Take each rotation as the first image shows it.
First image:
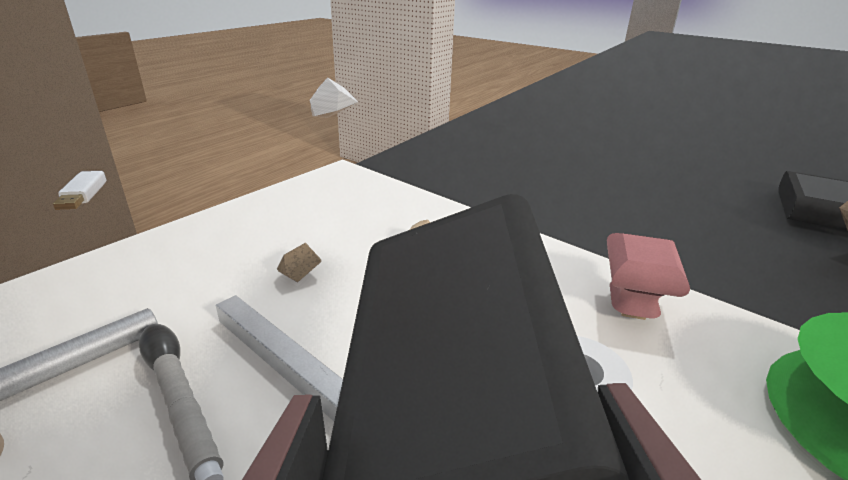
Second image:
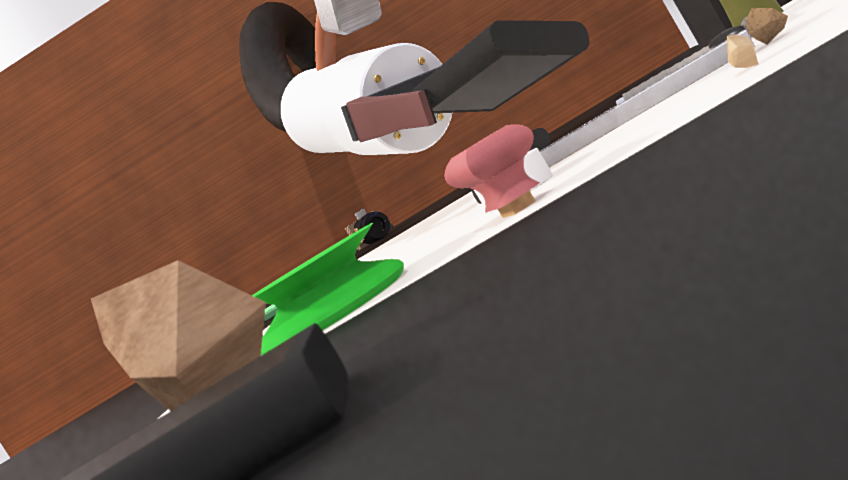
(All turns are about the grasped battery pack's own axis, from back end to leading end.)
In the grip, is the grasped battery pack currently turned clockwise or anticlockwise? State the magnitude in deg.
Anticlockwise, 19°

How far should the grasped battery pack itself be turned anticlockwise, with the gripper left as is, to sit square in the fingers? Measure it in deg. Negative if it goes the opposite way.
-19
